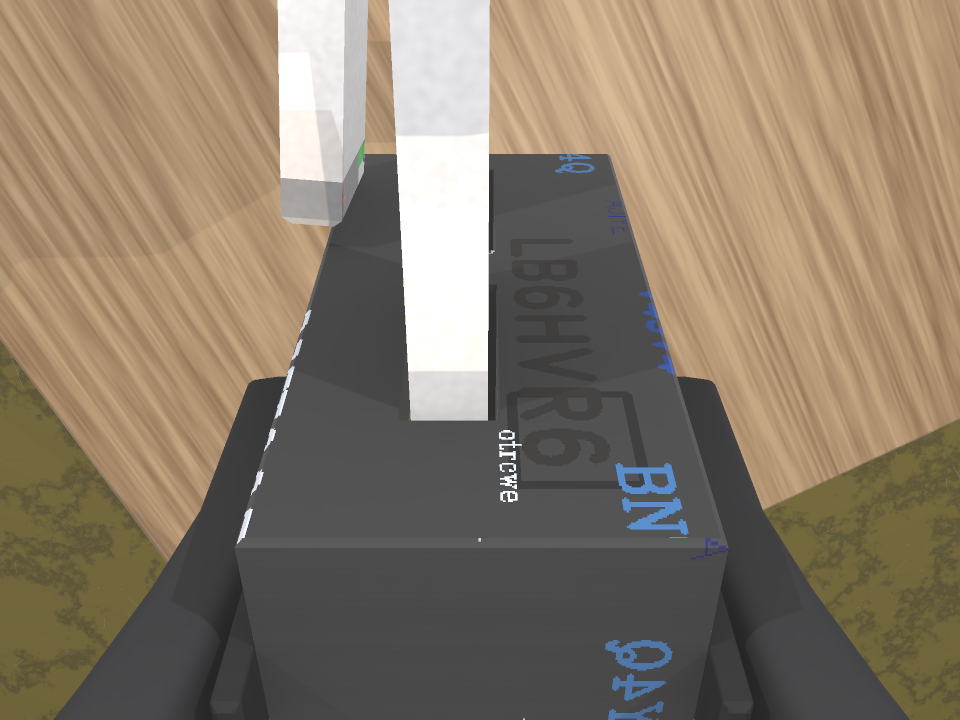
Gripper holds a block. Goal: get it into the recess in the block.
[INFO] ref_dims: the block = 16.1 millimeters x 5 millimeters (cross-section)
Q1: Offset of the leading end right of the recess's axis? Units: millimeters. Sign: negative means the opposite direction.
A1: -12.0
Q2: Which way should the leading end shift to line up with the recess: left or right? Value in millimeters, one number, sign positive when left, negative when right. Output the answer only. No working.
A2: -12.0
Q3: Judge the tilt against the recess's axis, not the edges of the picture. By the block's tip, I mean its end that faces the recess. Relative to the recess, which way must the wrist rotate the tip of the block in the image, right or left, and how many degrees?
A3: Right, 5 degrees
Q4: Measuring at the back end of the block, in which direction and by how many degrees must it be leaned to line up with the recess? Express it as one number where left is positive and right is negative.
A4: +5°
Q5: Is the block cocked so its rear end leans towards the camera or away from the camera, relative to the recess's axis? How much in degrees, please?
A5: Away, 7°
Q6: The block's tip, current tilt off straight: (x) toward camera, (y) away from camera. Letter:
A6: x
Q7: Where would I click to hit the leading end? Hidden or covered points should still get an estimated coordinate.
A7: x=326, y=200
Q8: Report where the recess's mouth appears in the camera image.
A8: x=459, y=206
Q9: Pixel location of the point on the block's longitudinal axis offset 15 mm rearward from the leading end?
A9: x=327, y=25
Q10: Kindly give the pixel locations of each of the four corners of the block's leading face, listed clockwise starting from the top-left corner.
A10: x=319, y=177, x=355, y=180, x=333, y=226, x=292, y=223
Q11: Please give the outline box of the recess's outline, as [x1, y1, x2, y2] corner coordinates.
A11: [417, 169, 495, 250]
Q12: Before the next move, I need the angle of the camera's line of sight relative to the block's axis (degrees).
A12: 73°
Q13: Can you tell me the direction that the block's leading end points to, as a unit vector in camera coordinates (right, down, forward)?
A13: [-0.08, 0.90, 0.44]
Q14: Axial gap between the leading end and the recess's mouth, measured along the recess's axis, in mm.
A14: 1.3 mm
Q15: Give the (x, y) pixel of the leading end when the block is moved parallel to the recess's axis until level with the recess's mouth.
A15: x=327, y=213
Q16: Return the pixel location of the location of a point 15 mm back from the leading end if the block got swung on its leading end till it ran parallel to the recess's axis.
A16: x=309, y=29
